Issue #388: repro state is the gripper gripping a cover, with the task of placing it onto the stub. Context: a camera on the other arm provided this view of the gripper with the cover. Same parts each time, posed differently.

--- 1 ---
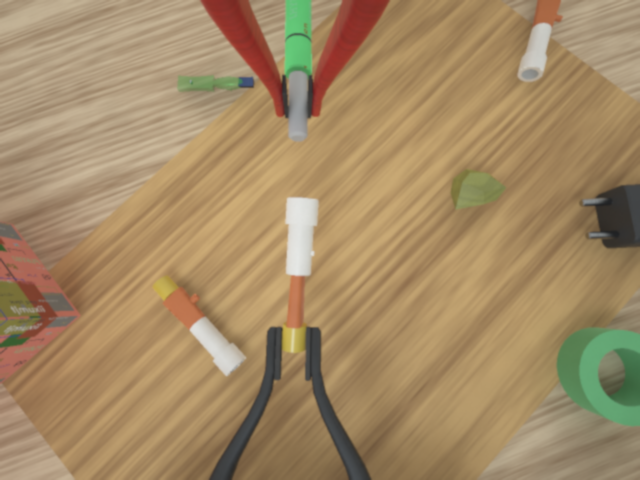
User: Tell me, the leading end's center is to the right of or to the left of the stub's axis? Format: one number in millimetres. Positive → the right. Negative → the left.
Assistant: 2.4

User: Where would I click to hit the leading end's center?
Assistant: [302, 199]

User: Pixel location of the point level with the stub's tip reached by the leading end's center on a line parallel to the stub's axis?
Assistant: [303, 138]

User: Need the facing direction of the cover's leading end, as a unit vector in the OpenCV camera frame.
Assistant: [0.06, -1.00, -0.02]

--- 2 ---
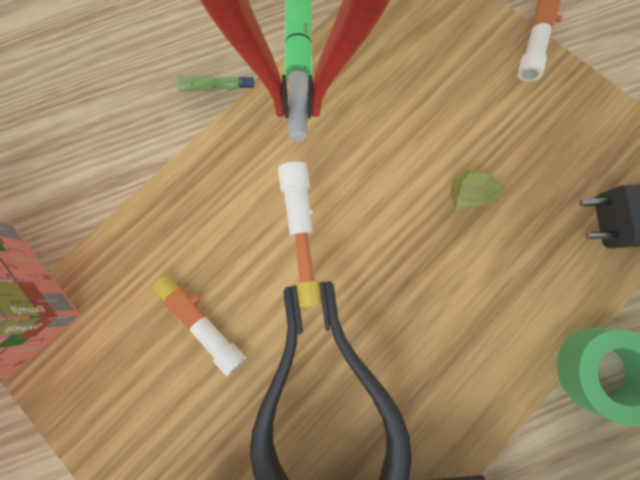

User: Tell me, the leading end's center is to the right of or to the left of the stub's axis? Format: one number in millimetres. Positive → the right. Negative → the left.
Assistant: -2.4

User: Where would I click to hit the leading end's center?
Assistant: [292, 166]

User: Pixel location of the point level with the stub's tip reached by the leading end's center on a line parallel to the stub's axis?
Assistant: [292, 148]

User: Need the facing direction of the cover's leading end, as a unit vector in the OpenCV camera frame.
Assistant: [-0.14, -0.99, 0.09]

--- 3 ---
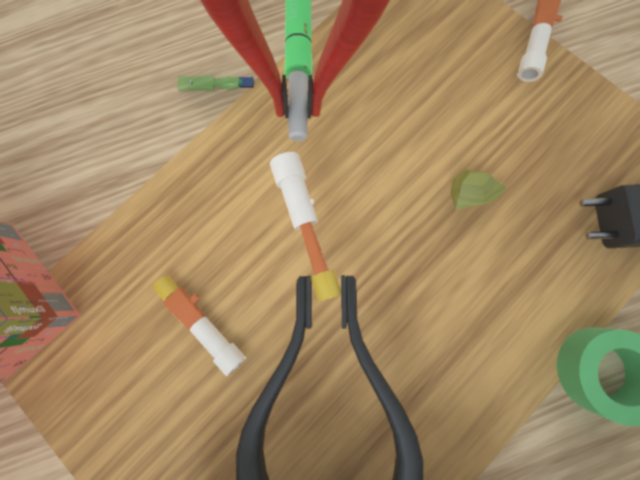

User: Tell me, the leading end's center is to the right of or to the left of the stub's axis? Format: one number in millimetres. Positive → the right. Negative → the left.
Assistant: -6.1

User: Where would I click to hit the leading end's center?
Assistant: [284, 159]

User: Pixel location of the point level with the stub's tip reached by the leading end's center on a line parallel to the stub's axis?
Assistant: [284, 142]

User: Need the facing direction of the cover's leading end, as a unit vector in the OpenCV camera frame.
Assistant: [-0.31, -0.93, 0.18]

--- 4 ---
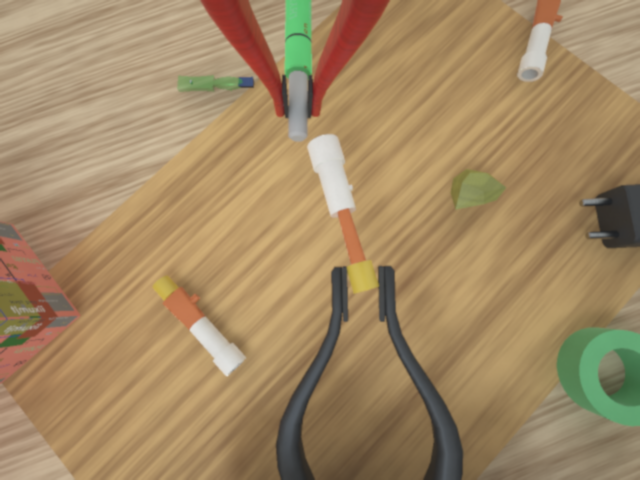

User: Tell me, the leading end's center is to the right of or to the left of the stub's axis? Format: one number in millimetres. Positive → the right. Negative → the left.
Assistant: 11.1

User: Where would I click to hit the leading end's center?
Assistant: [322, 142]

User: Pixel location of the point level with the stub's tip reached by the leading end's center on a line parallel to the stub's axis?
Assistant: [322, 133]

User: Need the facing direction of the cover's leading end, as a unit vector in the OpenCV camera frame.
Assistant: [-0.26, -0.94, 0.20]

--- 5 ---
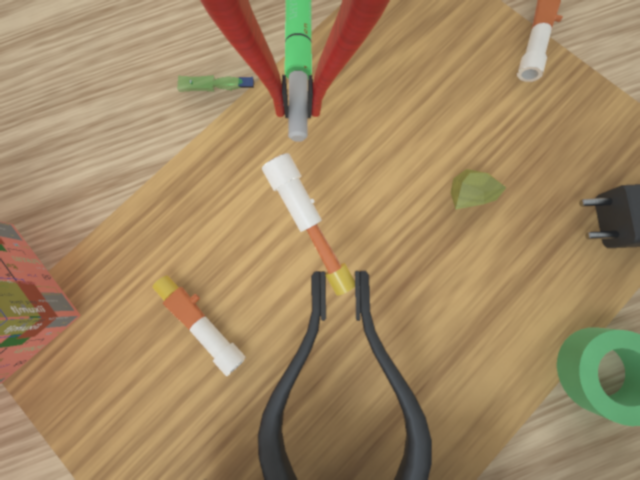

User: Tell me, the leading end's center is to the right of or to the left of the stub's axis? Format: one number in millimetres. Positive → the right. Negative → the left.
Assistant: -10.0

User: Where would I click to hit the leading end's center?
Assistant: [275, 161]

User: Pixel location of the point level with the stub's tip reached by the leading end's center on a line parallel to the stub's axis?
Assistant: [275, 137]

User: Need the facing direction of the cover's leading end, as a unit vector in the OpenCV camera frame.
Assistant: [-0.48, -0.87, -0.08]

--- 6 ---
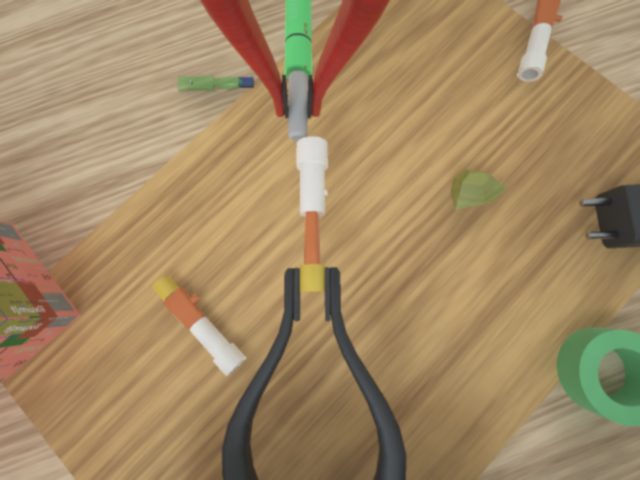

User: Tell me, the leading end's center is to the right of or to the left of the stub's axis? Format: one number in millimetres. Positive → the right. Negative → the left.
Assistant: 6.5

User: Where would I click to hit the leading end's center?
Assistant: [312, 143]

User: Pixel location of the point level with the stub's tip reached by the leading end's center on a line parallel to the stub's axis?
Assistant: [312, 138]

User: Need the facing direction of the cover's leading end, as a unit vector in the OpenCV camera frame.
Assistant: [-0.01, -0.98, 0.17]
